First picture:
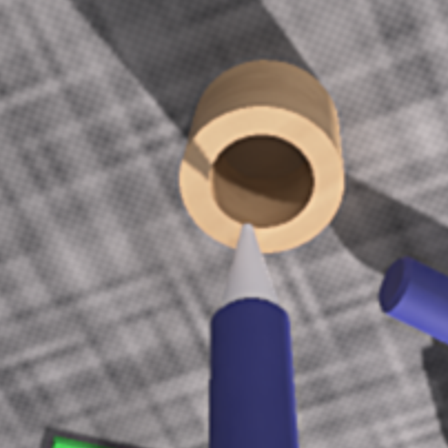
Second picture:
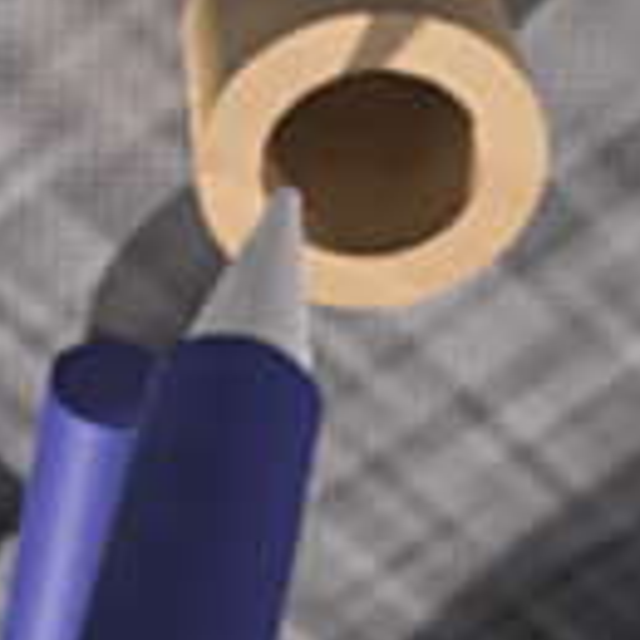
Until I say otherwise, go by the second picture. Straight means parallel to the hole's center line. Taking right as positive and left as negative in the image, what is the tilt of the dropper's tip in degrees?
16°
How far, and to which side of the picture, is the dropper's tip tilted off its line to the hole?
16° to the right
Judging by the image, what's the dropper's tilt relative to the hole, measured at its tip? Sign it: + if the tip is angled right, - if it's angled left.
16°
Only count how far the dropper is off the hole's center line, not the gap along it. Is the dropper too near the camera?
Yes
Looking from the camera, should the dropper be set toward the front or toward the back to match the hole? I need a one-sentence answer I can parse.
It should be set toward the back.
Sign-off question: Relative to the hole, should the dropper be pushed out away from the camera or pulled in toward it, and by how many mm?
Out away from the camera, 1.1 mm
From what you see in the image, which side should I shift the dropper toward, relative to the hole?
The right
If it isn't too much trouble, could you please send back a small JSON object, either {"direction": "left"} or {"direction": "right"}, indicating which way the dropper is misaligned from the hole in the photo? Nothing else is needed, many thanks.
{"direction": "left"}
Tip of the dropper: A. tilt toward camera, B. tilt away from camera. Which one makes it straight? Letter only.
B
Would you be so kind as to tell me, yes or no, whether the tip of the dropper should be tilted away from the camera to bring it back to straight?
Yes
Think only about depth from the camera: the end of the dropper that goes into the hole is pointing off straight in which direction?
Toward the camera
